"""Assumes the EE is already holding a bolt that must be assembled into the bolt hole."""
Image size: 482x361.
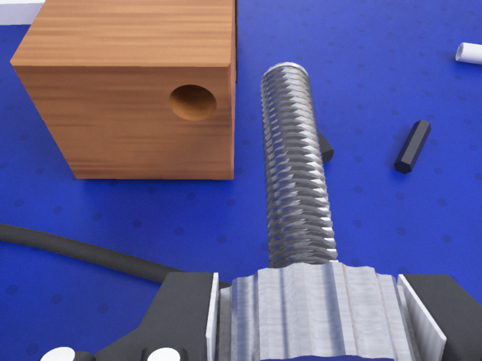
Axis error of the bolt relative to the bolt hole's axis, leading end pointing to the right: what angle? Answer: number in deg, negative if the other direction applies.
0
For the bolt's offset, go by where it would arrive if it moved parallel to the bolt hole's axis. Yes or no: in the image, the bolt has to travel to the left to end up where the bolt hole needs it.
Yes
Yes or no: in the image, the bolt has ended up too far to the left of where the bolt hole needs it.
No
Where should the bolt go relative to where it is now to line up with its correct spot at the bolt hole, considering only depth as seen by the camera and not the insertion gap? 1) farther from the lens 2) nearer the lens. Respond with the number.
1
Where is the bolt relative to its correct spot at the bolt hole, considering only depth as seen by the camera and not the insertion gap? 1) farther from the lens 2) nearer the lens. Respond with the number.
2
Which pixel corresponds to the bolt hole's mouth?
[192, 103]
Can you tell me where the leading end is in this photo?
[284, 81]
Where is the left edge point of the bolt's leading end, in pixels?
[262, 81]
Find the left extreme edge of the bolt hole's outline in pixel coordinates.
[168, 103]
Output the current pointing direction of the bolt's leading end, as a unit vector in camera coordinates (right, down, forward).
[0.00, -0.81, 0.59]
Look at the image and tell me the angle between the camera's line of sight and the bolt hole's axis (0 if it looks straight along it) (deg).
43
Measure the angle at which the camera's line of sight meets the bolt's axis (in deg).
39
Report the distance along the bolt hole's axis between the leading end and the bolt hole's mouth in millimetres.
4.6 mm
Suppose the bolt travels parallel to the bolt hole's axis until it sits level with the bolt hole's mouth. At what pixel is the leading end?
[284, 72]
